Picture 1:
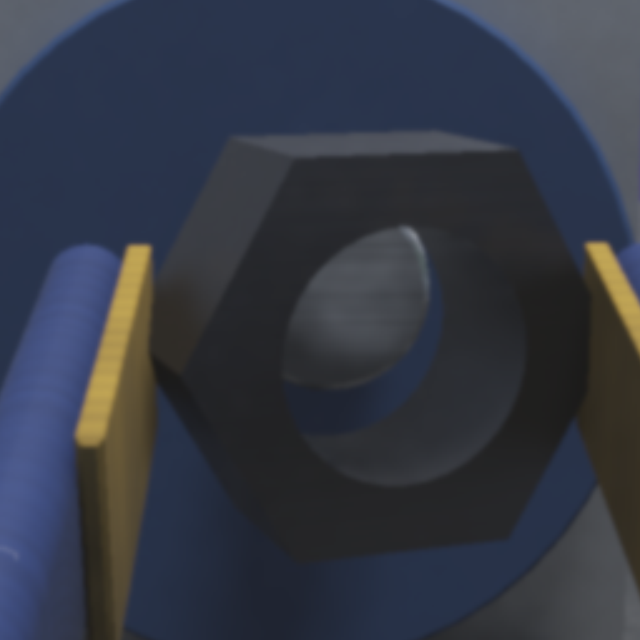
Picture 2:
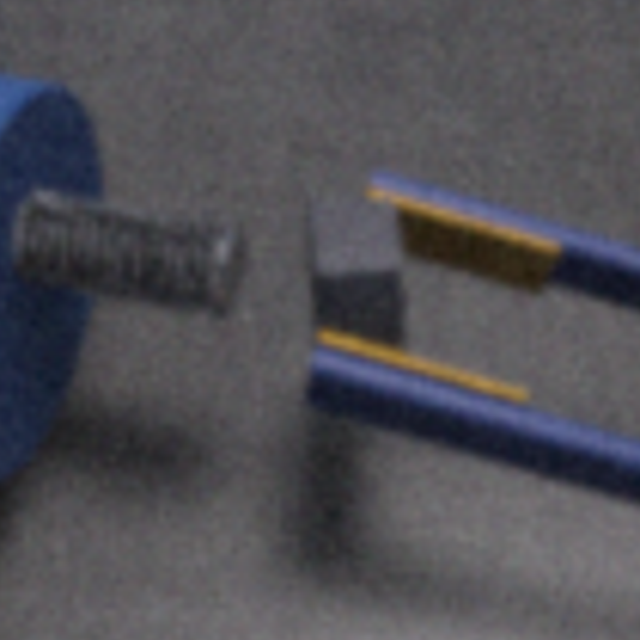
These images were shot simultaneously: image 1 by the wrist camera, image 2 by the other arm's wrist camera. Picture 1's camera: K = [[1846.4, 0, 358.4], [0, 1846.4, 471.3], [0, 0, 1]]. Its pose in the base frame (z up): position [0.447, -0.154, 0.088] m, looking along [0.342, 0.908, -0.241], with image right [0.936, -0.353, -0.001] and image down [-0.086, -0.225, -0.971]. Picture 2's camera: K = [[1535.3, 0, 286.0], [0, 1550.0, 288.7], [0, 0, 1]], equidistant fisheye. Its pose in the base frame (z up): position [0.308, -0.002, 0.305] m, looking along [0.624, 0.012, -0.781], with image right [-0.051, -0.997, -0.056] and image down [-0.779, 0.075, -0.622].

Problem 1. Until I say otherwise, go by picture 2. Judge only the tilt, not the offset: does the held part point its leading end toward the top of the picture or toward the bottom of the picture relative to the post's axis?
down

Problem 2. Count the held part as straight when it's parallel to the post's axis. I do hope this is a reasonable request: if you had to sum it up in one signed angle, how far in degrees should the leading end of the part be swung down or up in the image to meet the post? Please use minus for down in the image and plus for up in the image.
+14°

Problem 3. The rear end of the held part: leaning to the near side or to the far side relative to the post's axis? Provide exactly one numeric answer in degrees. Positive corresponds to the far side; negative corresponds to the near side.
13
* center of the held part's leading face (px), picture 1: (333, 320)
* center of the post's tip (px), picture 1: (329, 292)
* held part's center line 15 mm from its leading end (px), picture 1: (397, 353)
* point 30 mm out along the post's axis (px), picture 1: (336, 346)
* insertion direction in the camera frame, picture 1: [-0.03, -0.24, 0.97]
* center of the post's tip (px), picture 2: (233, 273)
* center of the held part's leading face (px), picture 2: (312, 288)
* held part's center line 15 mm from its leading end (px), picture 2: (386, 284)
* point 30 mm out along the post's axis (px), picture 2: (376, 300)
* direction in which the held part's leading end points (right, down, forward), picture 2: [-1.00, 0.06, -0.01]
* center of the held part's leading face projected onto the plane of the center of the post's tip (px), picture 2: (233, 273)
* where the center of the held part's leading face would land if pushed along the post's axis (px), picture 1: (329, 292)
